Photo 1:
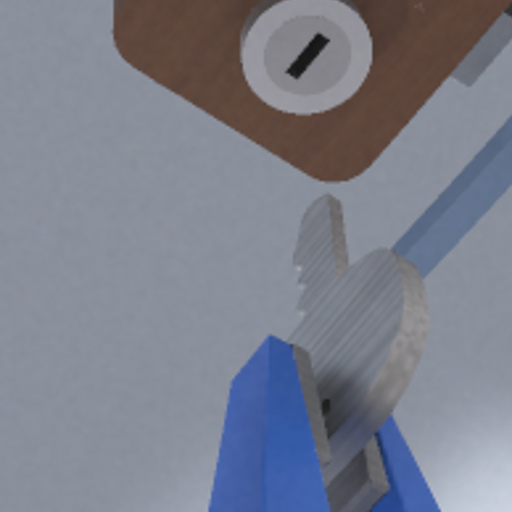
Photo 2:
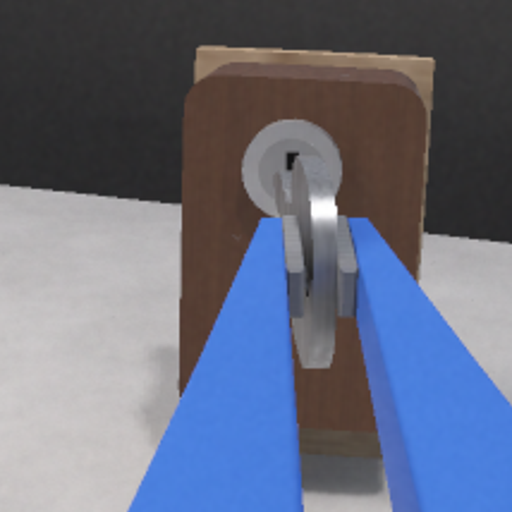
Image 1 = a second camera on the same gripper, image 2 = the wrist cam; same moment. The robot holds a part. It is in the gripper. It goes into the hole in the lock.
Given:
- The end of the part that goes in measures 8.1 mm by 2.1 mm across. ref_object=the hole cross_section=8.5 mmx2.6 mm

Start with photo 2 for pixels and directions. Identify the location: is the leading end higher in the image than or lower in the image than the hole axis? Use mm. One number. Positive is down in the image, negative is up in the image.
-5.9
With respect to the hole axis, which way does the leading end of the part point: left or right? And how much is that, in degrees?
left, 10 deg
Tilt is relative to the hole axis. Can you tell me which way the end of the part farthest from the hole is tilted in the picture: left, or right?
Right
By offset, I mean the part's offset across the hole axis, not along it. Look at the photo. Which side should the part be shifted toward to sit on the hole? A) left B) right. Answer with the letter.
A
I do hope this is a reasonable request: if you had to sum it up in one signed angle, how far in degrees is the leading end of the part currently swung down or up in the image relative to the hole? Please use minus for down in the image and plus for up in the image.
+4°
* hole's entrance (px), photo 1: (307, 56)
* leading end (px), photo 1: (314, 211)
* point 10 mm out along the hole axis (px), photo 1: (316, 83)
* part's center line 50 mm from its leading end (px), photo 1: (330, 417)
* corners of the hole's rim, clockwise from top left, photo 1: (317, 31), (330, 40), (297, 79), (285, 71)
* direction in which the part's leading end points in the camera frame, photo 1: [0.09, -0.27, 0.96]
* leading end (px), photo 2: (280, 179)
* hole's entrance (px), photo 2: (291, 171)
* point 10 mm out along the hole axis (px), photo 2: (288, 180)
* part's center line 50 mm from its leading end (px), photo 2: (317, 278)
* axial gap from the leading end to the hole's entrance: 38.8 mm
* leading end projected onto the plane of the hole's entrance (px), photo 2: (295, 143)
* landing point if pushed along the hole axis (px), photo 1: (282, 82)
